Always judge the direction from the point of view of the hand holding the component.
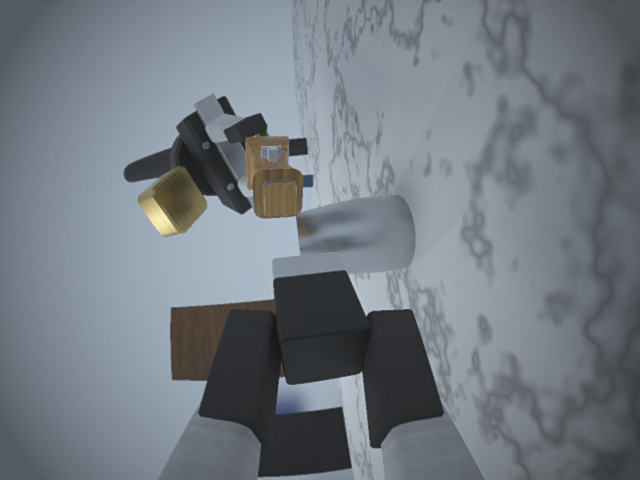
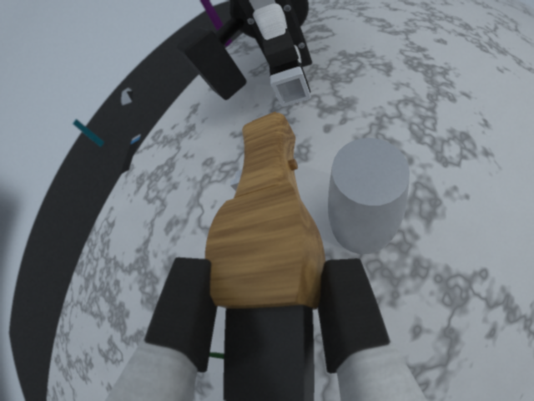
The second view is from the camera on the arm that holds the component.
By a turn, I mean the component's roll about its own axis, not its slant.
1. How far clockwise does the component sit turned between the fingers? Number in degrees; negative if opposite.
-26.4
